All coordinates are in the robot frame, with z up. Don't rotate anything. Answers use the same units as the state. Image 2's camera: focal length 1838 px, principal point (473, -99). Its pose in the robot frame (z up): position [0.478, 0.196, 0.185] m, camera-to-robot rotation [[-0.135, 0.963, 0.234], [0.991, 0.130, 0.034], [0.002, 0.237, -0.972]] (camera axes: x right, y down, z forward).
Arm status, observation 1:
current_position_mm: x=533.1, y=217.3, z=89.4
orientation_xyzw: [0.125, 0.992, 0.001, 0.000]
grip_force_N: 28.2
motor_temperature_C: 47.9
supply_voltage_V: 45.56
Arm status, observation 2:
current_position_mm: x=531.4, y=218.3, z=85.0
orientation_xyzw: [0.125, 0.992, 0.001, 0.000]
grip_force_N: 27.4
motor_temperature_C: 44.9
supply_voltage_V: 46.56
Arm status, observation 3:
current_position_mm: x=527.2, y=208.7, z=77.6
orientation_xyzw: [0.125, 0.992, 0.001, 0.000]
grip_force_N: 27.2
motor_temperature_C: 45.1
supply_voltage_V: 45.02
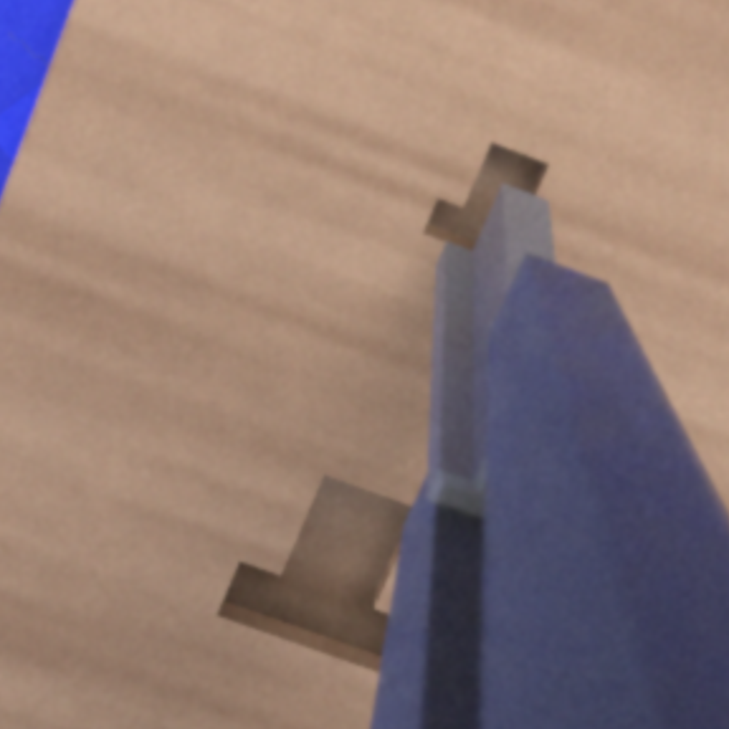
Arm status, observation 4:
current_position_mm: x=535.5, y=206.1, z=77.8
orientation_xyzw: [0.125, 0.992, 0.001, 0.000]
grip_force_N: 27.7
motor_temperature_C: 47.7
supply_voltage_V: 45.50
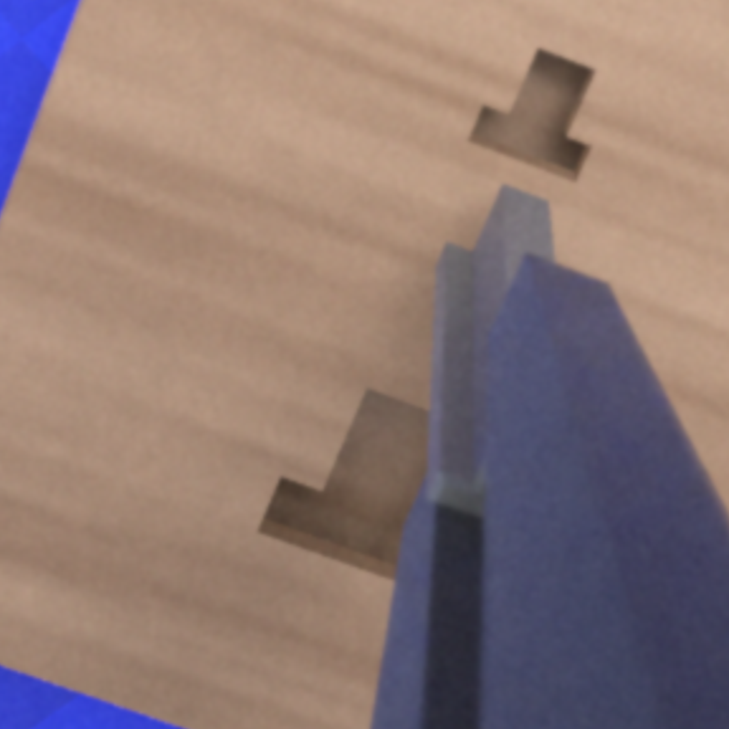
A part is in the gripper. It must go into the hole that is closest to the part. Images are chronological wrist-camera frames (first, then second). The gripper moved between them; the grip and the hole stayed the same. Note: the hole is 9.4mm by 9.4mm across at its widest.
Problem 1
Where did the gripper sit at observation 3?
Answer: x=527.2, y=208.7, z=77.6

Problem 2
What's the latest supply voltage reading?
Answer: 45.50 V
